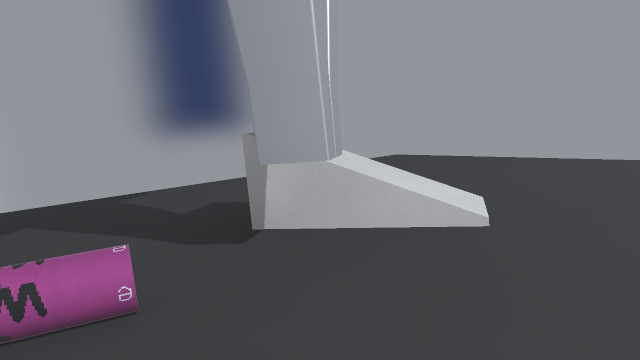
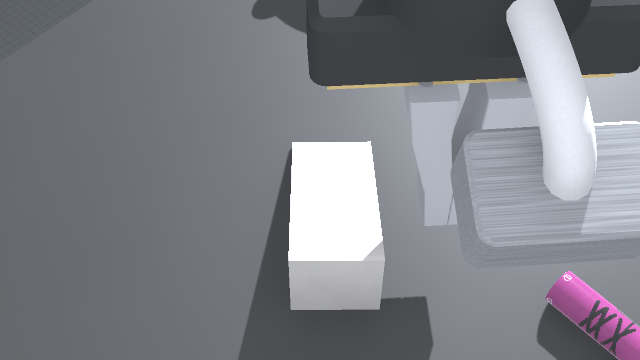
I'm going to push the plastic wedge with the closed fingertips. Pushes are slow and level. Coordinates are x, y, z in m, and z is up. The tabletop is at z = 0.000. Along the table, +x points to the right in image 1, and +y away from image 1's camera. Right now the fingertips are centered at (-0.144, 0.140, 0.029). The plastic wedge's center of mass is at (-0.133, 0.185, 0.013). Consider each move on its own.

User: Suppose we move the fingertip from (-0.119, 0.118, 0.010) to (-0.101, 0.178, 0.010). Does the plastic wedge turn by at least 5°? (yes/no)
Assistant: yes

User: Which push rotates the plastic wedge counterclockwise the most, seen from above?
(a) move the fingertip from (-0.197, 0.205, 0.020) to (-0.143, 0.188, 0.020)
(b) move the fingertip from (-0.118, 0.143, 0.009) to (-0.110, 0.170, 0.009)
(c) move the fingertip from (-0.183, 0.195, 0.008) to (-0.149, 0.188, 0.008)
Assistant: (b)

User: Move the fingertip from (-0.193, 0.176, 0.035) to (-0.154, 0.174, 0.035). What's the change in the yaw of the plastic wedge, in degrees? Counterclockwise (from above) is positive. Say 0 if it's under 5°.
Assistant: 8

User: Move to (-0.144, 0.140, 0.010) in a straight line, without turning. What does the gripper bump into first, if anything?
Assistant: Nothing

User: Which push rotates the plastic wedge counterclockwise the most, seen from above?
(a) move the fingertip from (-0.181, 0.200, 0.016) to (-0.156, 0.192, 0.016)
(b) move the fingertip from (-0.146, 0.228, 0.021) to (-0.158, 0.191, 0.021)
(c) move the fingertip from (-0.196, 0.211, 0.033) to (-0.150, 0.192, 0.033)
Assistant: (b)
